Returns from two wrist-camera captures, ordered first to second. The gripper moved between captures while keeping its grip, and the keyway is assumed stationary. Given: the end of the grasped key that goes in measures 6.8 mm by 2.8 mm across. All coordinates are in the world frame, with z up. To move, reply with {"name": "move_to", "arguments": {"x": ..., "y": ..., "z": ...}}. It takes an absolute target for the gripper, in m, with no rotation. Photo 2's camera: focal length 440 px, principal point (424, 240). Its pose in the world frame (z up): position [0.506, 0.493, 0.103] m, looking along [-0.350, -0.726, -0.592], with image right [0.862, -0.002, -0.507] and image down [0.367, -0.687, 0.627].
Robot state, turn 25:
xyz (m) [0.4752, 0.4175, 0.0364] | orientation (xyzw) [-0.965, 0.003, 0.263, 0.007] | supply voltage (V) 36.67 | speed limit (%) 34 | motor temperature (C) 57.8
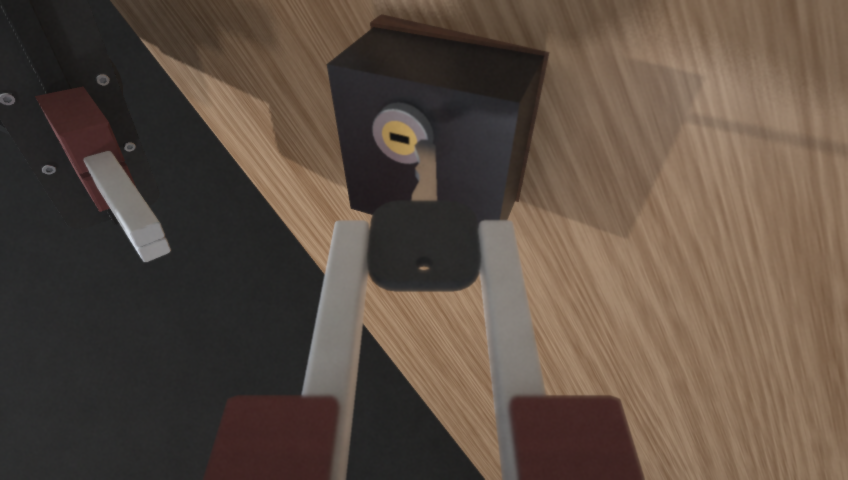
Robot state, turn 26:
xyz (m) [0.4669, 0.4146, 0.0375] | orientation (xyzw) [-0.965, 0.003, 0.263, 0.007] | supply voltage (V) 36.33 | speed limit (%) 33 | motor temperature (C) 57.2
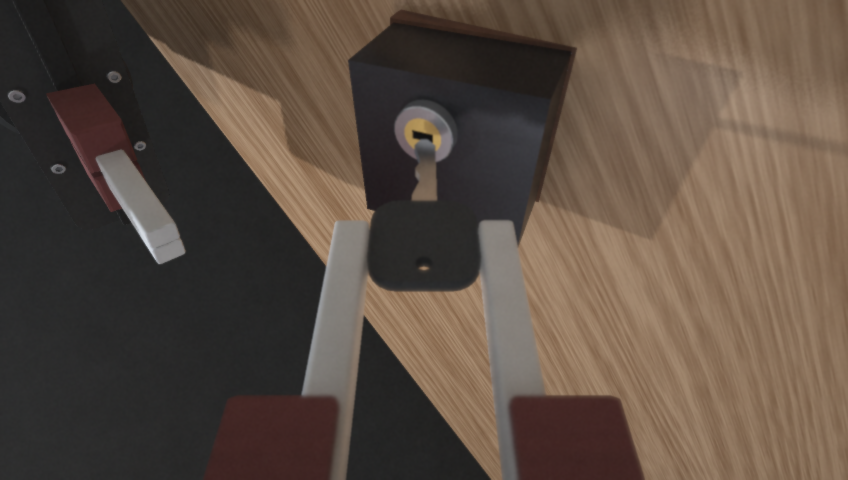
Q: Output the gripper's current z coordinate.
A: 0.0375 m

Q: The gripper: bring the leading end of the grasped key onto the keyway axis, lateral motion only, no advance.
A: {"name": "move_to", "arguments": {"x": 0.4642, "y": 0.4131, "z": 0.0379}}

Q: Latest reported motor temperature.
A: 57.2 C

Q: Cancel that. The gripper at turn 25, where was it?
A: [0.4752, 0.4175, 0.0364]
